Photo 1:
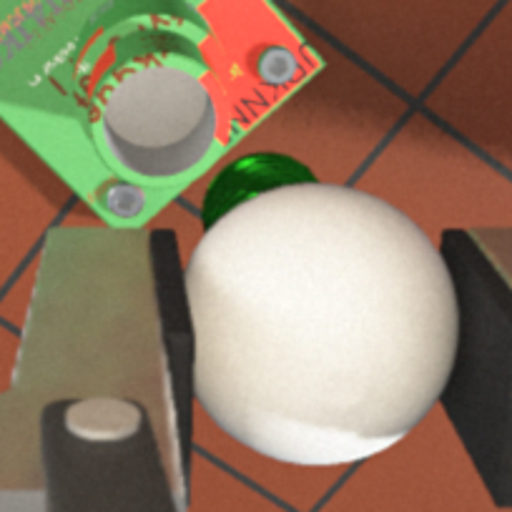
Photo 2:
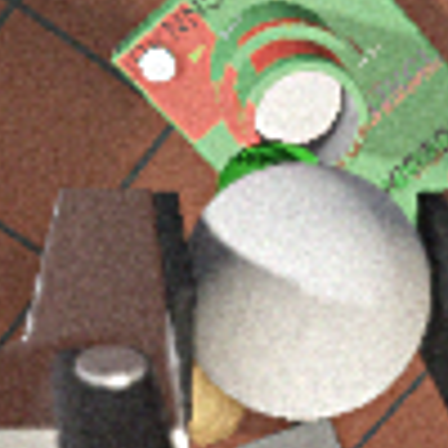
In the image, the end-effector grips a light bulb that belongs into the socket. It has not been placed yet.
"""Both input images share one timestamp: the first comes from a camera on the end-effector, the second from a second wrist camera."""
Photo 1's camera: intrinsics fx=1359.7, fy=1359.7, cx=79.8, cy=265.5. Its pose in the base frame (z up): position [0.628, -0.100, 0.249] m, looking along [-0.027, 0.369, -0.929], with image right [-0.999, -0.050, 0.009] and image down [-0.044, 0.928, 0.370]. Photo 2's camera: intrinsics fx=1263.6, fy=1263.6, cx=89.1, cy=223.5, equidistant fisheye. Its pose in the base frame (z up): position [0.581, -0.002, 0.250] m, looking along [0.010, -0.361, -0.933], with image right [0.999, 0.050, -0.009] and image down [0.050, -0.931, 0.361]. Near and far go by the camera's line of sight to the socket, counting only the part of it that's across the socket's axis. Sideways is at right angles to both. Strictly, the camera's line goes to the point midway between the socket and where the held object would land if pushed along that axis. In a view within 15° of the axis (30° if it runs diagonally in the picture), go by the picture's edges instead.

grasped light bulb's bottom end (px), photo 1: x=261, y=209
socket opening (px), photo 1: x=159, y=122
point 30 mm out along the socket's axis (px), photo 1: x=177, y=196
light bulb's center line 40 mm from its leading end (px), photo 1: x=338, y=376
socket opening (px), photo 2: x=306, y=122
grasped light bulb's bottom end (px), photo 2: x=272, y=192
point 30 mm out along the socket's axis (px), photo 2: x=344, y=193
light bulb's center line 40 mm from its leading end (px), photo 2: x=317, y=335
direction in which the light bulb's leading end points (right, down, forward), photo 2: [0.03, -0.35, 0.94]
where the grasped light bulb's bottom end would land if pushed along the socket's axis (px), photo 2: x=244, y=117
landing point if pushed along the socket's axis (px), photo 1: x=229, y=128

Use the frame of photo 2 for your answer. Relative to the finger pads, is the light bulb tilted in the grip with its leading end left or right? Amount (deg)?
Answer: right, 2.0 degrees

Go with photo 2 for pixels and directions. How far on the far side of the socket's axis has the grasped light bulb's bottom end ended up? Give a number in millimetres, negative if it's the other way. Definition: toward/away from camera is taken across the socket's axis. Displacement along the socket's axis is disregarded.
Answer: -4.7

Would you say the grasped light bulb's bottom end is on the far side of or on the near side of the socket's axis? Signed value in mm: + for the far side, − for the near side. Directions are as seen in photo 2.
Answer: -4.7

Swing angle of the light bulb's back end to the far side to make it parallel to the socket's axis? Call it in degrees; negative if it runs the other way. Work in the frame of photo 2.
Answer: 1.4

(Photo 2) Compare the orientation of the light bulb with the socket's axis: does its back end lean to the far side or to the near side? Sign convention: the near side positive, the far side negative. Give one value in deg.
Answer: 1.4
